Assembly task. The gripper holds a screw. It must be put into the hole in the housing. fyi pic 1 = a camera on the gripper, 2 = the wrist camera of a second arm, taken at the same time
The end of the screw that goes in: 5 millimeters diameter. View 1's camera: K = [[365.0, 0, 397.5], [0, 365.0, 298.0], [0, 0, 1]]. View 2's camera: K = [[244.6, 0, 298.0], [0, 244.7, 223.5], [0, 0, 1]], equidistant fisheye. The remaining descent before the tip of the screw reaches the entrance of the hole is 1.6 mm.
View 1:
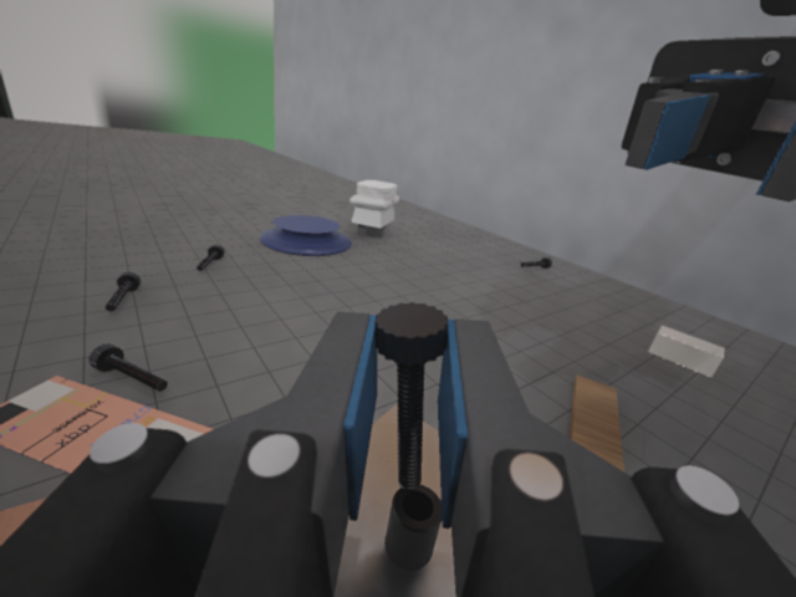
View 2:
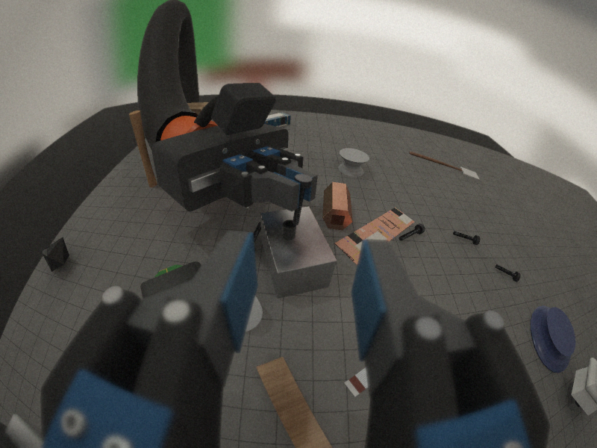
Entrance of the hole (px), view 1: (417, 505)
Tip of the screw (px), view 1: (409, 481)
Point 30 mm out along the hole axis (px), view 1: (445, 386)
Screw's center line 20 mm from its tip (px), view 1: (410, 407)
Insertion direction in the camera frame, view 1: [-0.13, 0.90, 0.42]
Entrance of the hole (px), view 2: (289, 224)
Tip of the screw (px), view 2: (295, 223)
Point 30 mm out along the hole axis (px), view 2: (291, 192)
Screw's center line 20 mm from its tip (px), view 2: (299, 201)
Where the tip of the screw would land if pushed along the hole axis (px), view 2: (295, 225)
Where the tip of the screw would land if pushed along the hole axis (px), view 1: (408, 486)
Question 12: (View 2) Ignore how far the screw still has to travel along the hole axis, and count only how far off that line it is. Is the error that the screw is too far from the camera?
No
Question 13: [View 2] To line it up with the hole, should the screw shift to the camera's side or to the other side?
the other side
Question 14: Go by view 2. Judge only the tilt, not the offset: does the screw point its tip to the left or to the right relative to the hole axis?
Left
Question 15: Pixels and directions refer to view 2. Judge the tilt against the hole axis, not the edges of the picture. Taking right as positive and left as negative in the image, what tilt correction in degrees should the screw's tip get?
4°
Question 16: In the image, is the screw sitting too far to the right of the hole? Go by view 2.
Yes
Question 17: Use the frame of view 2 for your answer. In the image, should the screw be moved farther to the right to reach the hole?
No
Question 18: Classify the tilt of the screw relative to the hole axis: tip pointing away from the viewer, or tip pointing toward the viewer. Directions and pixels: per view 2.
Toward
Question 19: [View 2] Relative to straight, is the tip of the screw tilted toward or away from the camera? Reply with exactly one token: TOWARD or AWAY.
TOWARD
